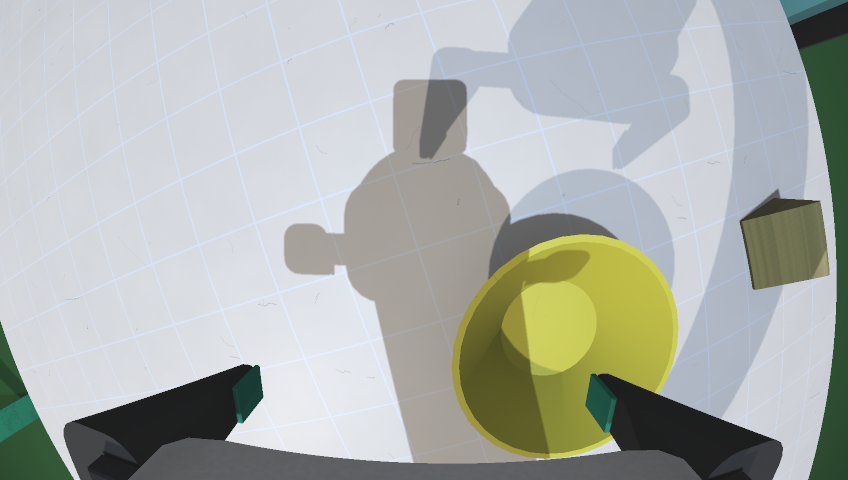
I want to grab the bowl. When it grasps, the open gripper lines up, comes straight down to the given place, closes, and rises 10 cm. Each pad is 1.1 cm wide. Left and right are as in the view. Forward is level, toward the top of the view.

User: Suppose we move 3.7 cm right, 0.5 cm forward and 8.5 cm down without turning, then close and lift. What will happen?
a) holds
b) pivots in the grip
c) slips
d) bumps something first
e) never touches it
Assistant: b
